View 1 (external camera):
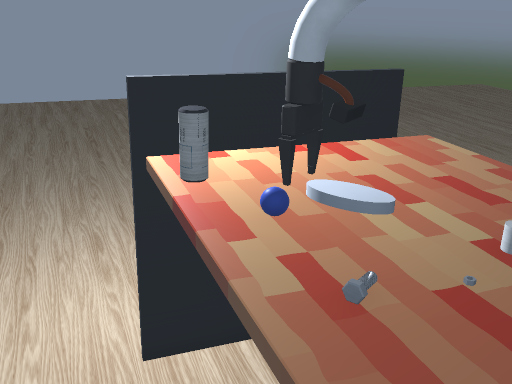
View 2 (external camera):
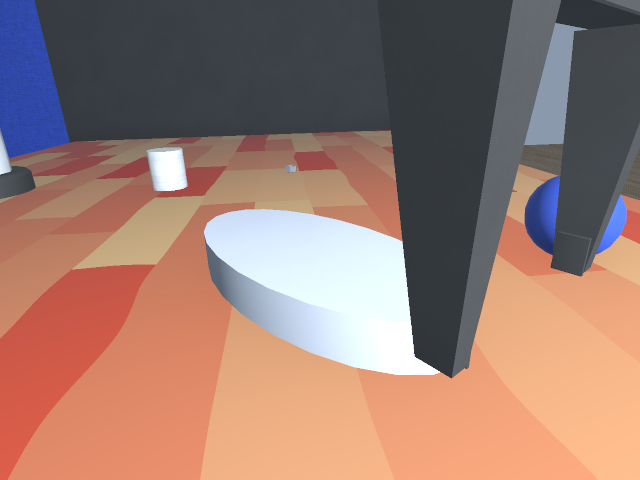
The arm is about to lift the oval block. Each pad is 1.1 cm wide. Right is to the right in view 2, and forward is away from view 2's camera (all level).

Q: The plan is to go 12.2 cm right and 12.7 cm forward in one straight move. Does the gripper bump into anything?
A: Yes.
